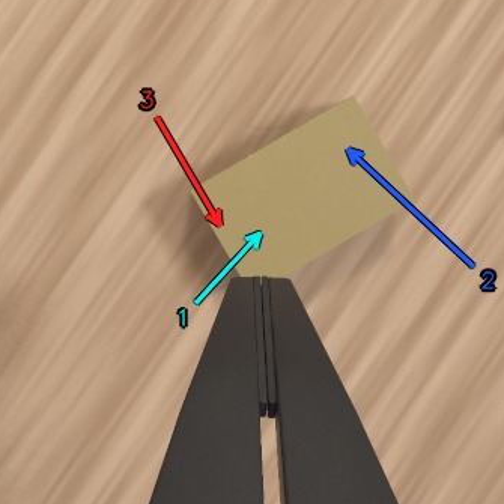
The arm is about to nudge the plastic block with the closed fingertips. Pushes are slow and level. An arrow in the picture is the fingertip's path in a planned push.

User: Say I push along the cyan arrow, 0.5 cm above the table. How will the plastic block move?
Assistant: It slides along with almost no turn.
